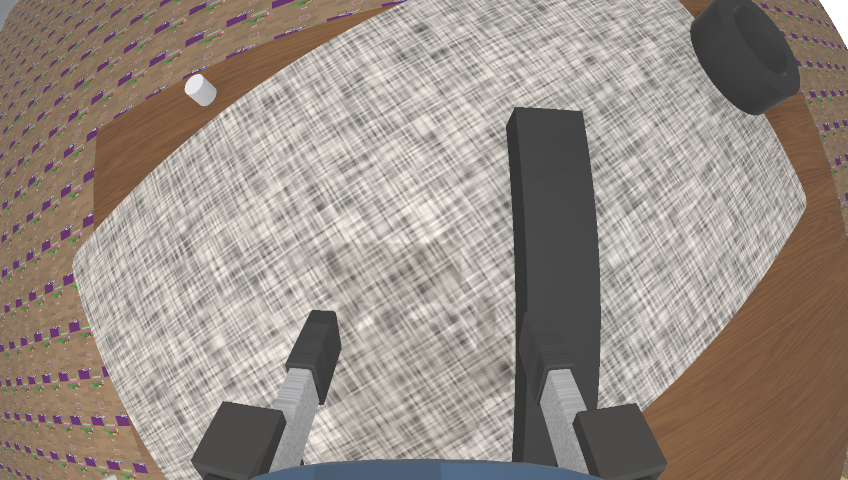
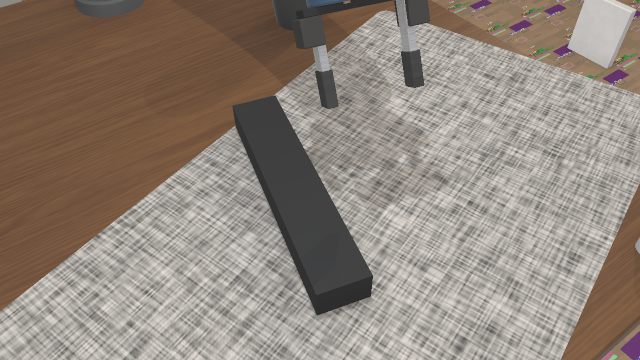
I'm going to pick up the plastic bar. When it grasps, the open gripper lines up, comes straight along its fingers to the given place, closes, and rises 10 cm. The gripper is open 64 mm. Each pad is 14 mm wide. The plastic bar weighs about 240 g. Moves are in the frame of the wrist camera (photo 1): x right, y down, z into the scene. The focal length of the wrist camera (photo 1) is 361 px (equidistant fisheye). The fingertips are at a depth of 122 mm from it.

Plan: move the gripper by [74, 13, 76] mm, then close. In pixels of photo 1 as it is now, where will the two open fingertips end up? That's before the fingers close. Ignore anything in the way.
[501, 318] and [602, 313]

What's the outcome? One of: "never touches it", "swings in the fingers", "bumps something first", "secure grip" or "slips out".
secure grip
